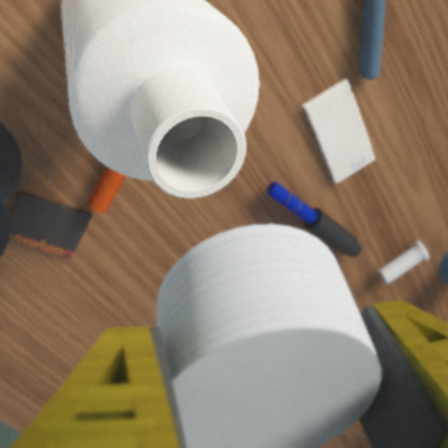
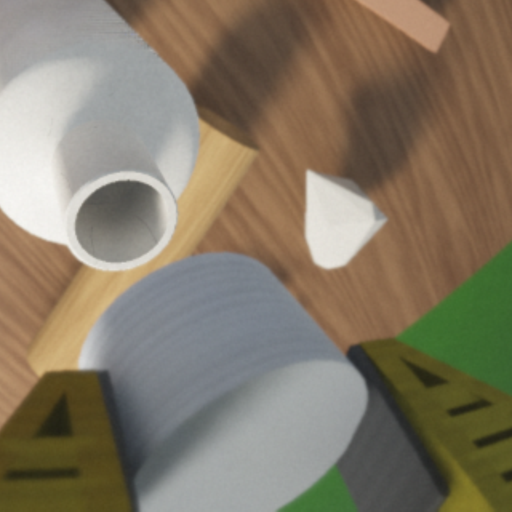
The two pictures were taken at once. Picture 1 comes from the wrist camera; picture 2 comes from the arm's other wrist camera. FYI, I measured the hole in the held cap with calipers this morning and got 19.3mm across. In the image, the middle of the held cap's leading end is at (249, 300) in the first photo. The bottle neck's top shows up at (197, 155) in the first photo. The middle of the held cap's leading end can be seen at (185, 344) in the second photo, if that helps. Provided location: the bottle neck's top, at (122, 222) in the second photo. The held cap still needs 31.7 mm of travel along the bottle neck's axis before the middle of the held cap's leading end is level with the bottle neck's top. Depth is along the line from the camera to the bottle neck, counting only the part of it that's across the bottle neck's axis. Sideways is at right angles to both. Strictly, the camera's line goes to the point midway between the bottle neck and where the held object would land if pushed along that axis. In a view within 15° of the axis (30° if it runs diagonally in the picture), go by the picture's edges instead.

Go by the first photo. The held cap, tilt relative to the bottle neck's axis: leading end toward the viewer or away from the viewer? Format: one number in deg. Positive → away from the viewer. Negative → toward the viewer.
4
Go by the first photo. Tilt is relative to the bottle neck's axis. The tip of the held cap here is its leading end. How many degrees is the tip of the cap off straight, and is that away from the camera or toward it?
4°, away from the camera
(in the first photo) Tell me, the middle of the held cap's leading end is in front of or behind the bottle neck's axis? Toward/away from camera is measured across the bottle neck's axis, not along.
Behind
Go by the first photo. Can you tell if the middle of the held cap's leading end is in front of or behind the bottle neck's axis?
Behind
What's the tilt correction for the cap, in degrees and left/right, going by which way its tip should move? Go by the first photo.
7° left
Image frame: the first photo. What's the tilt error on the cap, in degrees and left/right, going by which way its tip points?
7° right
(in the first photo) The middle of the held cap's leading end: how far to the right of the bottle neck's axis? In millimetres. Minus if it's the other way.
-1.9
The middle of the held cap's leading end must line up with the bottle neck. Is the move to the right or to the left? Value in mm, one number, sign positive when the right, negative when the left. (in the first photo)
1.9
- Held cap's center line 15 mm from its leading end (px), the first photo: (270, 395)
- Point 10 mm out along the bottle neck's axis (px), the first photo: (212, 185)
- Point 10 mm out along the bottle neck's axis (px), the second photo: (136, 260)
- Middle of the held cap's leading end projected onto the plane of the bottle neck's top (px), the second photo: (125, 201)
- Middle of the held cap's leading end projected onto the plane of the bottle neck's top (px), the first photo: (193, 173)
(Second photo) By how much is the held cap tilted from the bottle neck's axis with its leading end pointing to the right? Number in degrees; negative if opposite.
-7
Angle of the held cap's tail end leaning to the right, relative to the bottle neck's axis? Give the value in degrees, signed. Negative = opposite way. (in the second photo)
7
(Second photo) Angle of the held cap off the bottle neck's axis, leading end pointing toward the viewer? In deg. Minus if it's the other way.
4
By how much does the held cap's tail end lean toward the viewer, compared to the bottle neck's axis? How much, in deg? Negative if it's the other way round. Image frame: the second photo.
-4
